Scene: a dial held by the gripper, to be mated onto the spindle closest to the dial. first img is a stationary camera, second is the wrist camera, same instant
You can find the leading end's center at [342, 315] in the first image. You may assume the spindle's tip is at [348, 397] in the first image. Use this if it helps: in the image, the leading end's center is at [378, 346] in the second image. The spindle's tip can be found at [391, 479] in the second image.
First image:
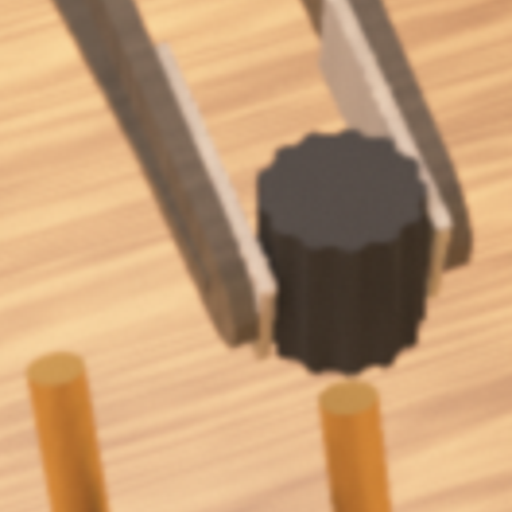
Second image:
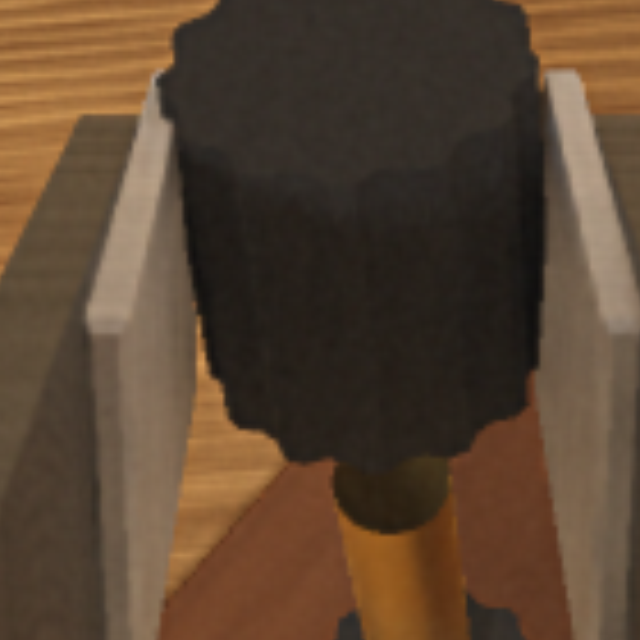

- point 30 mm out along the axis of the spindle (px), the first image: [324, 198]
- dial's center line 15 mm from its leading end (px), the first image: [341, 232]
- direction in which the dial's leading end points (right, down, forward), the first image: [-0.02, 0.65, 0.76]
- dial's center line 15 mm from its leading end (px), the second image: [358, 163]
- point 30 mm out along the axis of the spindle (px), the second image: [352, 241]
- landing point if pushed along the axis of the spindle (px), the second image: [394, 448]
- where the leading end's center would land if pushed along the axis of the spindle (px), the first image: [352, 406]
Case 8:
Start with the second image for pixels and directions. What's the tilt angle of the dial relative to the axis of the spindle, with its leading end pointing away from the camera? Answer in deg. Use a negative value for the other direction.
-15
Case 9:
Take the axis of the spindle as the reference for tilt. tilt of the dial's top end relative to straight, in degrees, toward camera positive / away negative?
-15°
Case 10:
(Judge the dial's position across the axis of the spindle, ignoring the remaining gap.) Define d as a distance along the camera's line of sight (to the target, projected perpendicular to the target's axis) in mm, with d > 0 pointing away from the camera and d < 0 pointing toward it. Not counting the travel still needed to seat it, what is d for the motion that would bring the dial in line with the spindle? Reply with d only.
-2.3
